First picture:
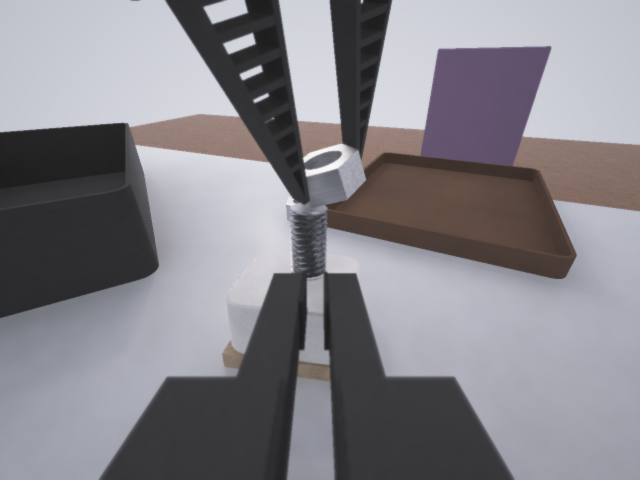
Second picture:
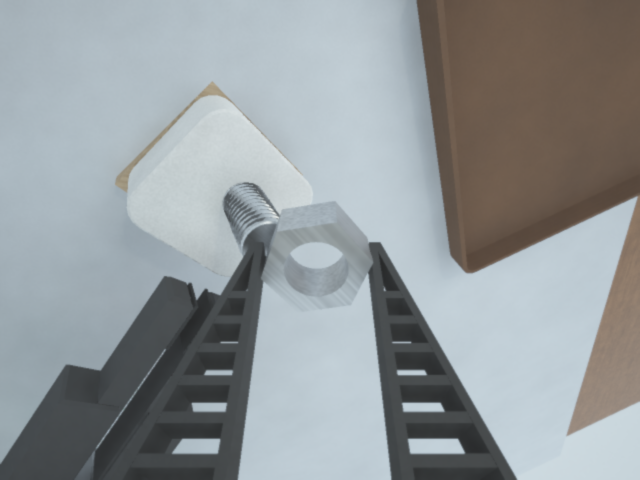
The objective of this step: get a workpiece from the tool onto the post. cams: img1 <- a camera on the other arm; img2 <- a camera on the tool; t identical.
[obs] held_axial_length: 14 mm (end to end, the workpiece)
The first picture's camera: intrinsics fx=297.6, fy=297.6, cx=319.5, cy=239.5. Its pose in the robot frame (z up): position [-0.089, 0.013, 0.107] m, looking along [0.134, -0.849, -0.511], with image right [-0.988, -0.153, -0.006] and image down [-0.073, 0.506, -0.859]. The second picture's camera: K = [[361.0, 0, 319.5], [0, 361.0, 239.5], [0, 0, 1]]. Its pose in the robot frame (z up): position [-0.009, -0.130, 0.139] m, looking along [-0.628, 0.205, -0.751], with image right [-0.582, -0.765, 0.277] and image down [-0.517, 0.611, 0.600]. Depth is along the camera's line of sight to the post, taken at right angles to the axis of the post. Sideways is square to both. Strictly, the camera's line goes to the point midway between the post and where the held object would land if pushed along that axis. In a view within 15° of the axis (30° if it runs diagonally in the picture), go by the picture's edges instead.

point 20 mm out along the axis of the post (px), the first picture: (308, 156)
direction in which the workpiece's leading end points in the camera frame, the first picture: [0.32, 0.78, 0.54]
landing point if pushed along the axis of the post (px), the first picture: (331, 201)
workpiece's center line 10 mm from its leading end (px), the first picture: (325, 167)
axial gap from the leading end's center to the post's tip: 5.5 mm
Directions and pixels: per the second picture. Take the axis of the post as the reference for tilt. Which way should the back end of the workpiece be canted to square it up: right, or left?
It should be canted right.
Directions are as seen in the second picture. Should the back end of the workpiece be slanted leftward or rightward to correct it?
It should be slanted rightward.
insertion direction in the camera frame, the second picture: [-0.39, -0.50, 0.77]
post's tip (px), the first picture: (308, 207)
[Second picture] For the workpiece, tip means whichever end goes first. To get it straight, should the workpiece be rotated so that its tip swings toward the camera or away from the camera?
Toward the camera
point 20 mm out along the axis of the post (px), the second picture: (289, 286)
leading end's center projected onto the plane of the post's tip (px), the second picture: (309, 235)
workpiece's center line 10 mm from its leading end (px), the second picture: (316, 263)
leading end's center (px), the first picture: (332, 189)
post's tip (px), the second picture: (267, 245)
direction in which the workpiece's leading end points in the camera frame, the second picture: [0.00, -0.48, 0.88]
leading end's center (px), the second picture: (316, 244)
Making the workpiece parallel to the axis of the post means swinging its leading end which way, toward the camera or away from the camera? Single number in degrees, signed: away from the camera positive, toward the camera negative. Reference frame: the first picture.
-13
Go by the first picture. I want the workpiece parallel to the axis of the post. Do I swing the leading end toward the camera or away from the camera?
toward
